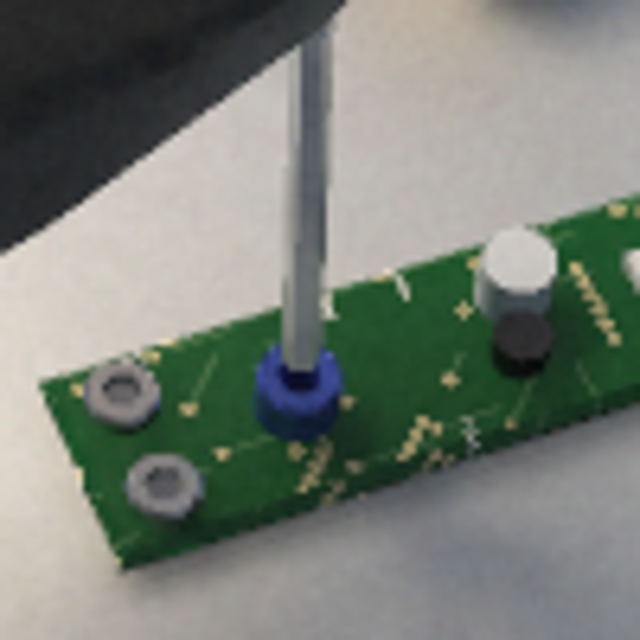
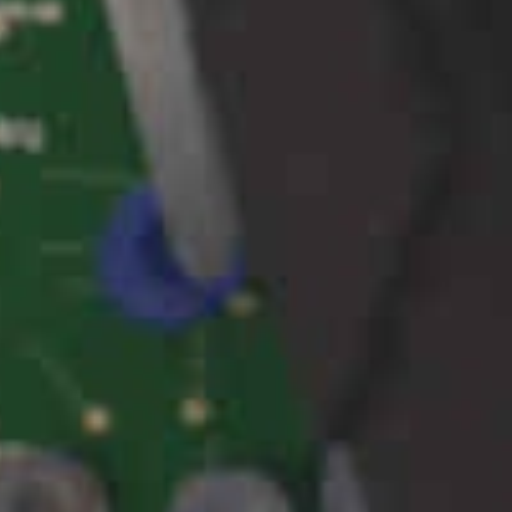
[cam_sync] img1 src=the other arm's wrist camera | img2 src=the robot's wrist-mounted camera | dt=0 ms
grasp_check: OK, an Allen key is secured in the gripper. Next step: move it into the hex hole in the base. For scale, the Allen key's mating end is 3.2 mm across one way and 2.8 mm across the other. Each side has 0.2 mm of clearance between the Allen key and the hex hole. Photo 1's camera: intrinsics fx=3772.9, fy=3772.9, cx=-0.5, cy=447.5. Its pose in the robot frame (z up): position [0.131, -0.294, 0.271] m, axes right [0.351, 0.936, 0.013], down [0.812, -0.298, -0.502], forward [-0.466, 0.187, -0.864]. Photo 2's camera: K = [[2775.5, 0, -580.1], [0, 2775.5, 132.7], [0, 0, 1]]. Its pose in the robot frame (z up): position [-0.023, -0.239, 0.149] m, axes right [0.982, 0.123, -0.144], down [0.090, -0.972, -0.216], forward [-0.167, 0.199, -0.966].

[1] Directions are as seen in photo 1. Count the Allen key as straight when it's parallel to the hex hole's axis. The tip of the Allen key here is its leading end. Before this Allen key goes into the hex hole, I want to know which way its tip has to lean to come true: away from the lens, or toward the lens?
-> Away from the lens
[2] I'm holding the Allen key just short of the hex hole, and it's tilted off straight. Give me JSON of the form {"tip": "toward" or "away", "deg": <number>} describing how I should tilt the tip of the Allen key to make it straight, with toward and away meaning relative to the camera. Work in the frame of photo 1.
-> {"tip": "away", "deg": 8}
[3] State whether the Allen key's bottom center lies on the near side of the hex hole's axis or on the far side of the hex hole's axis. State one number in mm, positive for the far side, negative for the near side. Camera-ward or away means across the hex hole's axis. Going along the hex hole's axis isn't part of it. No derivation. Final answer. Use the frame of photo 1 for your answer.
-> -1.3
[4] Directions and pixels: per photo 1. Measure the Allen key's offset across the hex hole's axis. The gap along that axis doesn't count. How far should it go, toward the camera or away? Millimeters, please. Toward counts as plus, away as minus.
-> -1.3 mm
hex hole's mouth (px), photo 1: (300, 374)
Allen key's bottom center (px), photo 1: (300, 358)
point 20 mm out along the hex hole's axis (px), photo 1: (321, 240)
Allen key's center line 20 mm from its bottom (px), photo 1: (306, 188)
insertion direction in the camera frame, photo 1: [-0.01, 0.50, 0.86]
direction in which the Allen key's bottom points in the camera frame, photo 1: [0.04, 0.63, 0.78]
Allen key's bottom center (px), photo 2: (206, 249)
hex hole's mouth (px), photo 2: (173, 247)
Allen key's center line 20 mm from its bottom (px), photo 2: (188, 157)
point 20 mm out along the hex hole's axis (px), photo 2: (228, 166)
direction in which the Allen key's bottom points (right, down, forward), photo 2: [0.30, 0.23, 0.92]
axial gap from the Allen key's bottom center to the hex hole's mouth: 4.7 mm
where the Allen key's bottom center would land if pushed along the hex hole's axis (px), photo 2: (194, 266)
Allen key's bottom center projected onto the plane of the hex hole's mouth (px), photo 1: (296, 388)
